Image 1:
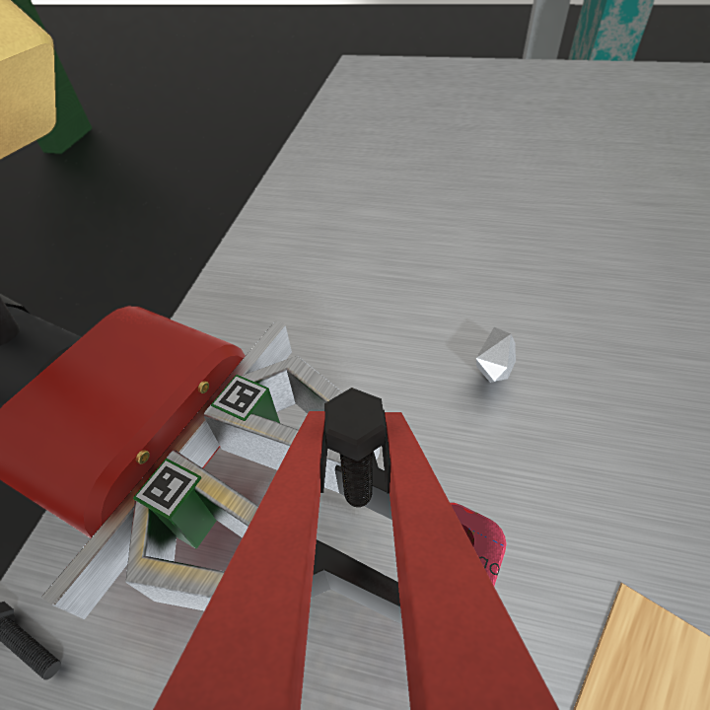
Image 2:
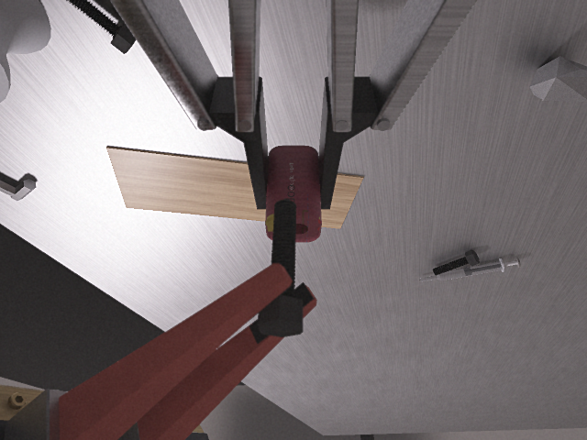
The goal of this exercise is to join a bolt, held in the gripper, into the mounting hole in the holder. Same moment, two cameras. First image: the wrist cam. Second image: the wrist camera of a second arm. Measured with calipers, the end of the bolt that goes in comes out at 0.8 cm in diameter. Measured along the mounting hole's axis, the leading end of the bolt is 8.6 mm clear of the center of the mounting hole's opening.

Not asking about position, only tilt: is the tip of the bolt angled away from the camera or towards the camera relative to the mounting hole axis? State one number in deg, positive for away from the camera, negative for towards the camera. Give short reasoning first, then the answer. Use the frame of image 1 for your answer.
If it were straight, the bolt would be seen about 22° from end-on
It's seen about 22° from end-on
Its back end leans 22 - 22 = 0°
Final answer: 0

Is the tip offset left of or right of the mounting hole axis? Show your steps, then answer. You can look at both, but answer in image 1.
Tip at x=358, y=494, mounting hole at x=458, y=539
Gap along the axis ≈ 8.6 mm
Pushed straight in, it lands at x=357, y=505
Its miss has a component of 106.5 px left
Scale that way ≈ 3.5 px/mm
Offset = 106.5 / 3.5 = 30.4 mm
Final answer: left

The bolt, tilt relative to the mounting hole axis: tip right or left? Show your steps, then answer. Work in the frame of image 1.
Tip at x=358, y=494
30 mm back along its center line: x=355, y=444
If it were straight, that would be at x=360, y=444
The difference has a component of 4.4 px left
At about 4.24 px/mm, that's 4.4 / 4.24 = 1.0 mm
Its back end leans asin(1.0 / 30) = 2° that way, so its tip points right
Final answer: right

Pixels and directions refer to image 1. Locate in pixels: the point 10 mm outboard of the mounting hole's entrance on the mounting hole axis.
x=465, y=527

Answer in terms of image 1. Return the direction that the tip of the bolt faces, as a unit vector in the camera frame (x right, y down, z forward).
[0.02, 0.61, 0.79]

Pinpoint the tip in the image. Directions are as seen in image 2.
x=285, y=205

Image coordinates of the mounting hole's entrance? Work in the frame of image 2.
x=298, y=229

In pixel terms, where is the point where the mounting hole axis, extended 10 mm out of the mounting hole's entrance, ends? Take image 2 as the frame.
x=298, y=249

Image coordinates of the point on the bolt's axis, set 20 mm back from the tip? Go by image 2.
x=283, y=255

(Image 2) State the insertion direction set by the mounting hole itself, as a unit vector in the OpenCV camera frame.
[0.00, -0.84, 0.54]

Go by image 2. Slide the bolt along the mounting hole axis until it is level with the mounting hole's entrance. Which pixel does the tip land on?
x=285, y=186

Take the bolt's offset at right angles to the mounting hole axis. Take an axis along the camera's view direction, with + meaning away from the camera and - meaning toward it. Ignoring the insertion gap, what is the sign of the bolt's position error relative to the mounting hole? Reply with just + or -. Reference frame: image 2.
-

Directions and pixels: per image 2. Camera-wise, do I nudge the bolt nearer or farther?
farther

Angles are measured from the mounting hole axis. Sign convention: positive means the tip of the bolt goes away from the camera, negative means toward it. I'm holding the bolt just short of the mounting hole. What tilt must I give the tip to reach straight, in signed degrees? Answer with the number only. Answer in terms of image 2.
-2

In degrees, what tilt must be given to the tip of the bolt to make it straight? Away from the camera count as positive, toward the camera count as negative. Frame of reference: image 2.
-2°
